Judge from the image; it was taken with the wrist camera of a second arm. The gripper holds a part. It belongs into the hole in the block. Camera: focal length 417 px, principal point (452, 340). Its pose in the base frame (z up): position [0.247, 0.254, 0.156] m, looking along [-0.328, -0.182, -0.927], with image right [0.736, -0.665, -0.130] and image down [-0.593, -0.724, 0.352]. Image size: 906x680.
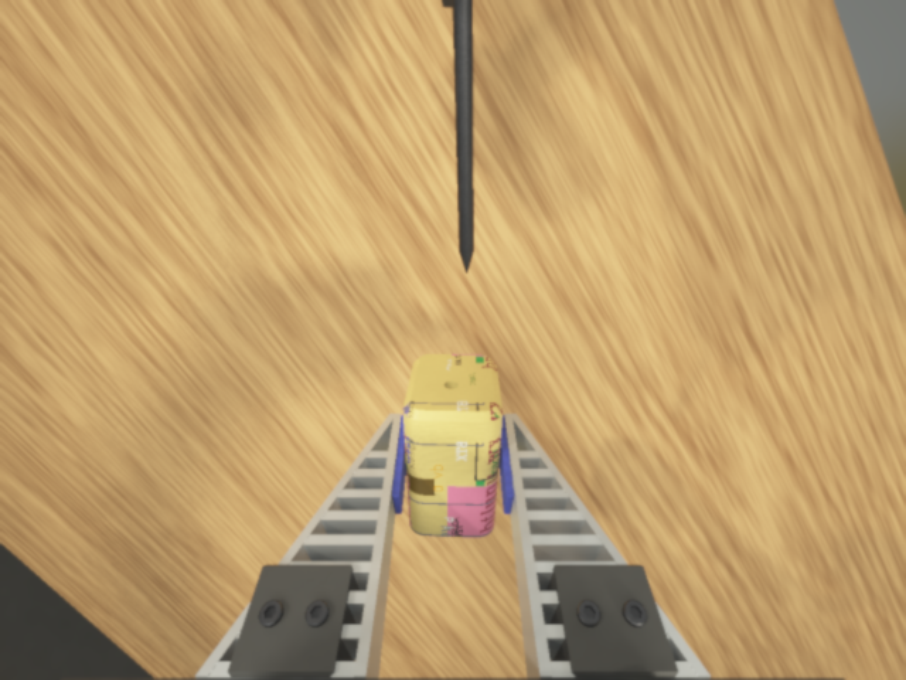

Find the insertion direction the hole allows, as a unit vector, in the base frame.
[-0.68, -0.73, -0.08]
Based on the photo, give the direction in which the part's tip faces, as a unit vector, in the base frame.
[-0.65, -0.73, -0.22]
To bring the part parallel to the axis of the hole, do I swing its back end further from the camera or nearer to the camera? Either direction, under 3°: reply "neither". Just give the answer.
Further
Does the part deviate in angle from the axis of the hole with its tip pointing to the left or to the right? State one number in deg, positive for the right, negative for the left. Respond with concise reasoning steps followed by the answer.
Tip at (466, 272)
30 mm back along its center line: (464, 124)
If it were straight, that would be at (469, 123)
The difference has a component of 5.7 px to the left
At about 5.22 px/mm, that's 5.7 / 5.22 = 1.1 mm
Its back end leans asin(1.1 / 30) = 2° that way, so its tip points to the right
So: 2
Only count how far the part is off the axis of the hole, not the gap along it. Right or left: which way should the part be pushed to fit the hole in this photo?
It should be pushed to the left.
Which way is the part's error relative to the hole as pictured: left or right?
Right
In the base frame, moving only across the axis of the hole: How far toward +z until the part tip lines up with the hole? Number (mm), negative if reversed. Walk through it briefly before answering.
Move to the right ≈ -3.4 mm, along [0.73, -0.67, -0.11]
Move further from the camera ≈ -0.6 mm, along [-0.03, 0.14, -0.99]
z: -3.4 × -0.11 + -0.6 × -0.99 = 1.0 mm
So: 1.0
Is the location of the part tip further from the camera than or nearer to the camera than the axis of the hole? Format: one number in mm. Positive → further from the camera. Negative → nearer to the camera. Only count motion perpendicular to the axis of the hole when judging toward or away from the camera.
0.6
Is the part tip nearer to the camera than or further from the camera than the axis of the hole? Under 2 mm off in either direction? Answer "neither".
neither
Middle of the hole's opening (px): (451, 384)
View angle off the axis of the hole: 58°
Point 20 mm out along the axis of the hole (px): (451, 312)
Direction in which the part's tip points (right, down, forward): [0.03, 0.83, 0.55]
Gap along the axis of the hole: 29.4 mm
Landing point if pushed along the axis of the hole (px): (464, 383)
